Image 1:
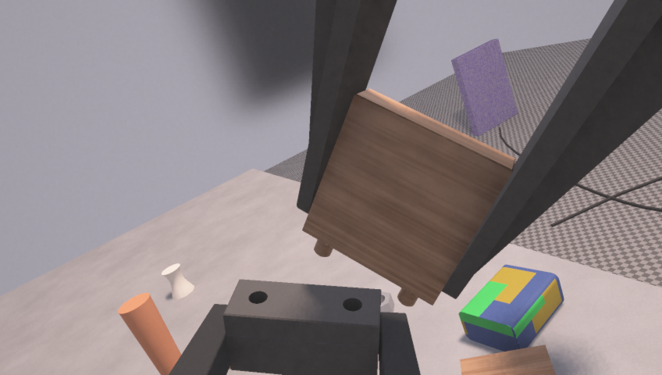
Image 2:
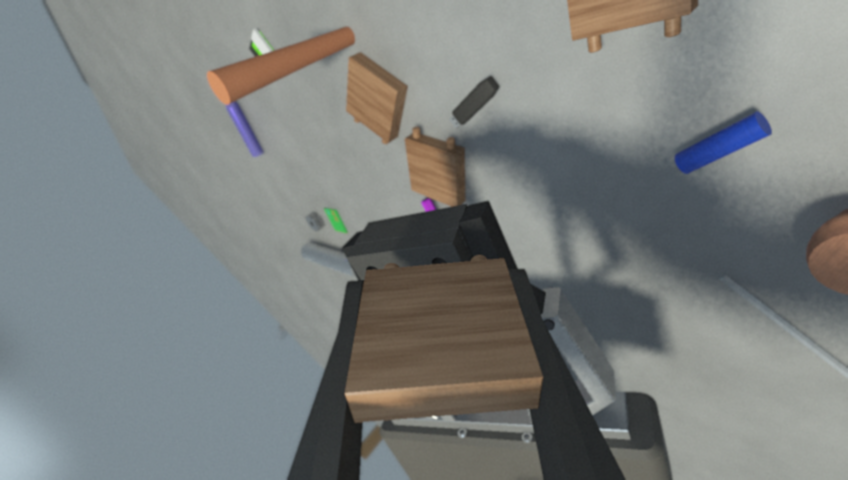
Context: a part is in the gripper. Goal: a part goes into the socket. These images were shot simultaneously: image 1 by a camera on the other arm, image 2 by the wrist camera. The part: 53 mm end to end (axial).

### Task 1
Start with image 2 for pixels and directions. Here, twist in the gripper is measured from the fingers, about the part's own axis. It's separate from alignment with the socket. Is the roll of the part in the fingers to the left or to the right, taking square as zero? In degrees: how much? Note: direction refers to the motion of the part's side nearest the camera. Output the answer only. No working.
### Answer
Left, 1 degree
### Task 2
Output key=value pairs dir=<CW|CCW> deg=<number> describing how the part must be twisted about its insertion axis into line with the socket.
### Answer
dir=CCW deg=18
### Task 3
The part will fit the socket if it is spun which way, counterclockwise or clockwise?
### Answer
counterclockwise
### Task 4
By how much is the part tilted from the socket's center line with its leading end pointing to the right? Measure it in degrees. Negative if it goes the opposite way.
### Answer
-14
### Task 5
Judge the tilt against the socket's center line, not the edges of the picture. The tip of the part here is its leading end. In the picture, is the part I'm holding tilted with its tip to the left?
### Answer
Yes
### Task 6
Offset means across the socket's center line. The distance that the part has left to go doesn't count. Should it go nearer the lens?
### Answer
No
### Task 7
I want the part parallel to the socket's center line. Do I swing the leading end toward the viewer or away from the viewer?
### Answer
Toward
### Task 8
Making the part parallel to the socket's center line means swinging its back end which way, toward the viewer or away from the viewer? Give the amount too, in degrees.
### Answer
Away, 14 degrees
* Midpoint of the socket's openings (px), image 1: (304, 300)
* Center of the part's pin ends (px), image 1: (362, 276)
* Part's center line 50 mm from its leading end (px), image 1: (431, 134)
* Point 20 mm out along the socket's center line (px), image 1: (302, 247)
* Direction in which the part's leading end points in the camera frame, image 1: [-0.33, 0.83, 0.45]
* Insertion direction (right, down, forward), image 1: [0.01, 0.89, 0.46]
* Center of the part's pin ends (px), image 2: (435, 264)
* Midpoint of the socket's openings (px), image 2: (404, 267)
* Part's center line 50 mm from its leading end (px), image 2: (444, 392)
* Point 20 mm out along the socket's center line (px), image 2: (386, 307)
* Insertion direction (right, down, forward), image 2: [0.27, -0.65, 0.71]
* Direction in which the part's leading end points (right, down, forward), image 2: [-0.03, -0.56, 0.83]
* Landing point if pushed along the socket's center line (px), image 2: (440, 251)
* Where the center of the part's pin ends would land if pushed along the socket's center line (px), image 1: (362, 293)
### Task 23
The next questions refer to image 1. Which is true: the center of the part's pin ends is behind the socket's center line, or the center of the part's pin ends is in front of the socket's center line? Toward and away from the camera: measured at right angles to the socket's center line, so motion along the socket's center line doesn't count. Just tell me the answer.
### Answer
Behind
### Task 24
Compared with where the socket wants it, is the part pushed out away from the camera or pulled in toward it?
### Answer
Pushed out
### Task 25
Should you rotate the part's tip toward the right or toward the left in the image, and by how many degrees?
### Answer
Toward the right, 20°
